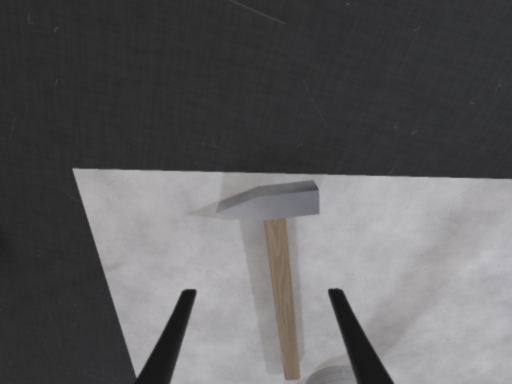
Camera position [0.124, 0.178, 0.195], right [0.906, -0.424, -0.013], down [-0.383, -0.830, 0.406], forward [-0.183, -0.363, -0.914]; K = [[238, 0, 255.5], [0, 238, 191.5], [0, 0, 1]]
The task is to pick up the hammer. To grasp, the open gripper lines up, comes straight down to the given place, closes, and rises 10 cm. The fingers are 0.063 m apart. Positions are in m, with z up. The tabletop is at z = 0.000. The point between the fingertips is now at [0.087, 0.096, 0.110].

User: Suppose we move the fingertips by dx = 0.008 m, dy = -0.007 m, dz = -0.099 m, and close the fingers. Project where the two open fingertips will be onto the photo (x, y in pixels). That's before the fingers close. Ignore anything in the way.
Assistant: [236, 204] and [309, 203]

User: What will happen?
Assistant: A finger hits the hammer on the way in.
